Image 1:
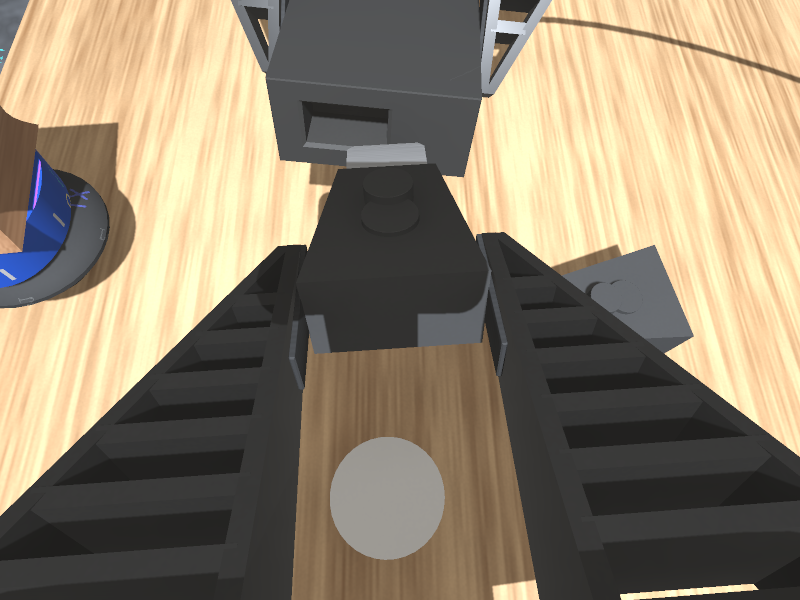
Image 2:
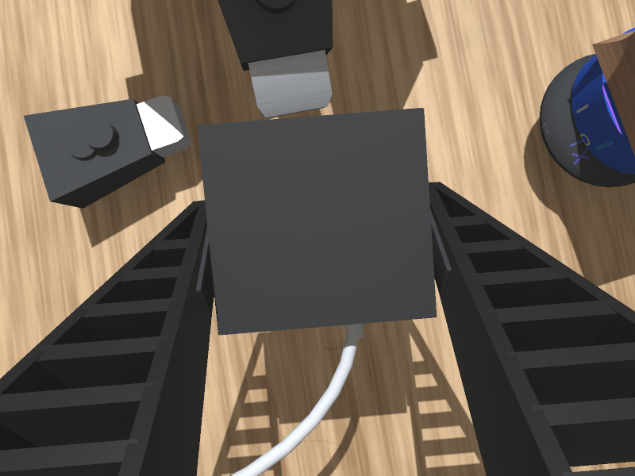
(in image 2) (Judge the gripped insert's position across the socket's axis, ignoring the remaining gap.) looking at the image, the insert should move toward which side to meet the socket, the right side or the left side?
the right side
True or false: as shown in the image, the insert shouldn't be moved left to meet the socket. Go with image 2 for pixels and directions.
True
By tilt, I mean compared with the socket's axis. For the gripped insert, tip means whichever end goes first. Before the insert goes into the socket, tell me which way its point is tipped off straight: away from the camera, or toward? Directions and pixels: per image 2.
Away
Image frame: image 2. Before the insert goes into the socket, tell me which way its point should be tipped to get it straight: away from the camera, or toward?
Toward
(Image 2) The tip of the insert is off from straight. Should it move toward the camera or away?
toward
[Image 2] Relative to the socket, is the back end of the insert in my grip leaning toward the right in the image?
No
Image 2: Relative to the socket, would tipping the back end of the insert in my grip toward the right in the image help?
Yes
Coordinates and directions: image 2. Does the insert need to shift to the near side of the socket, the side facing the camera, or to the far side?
near
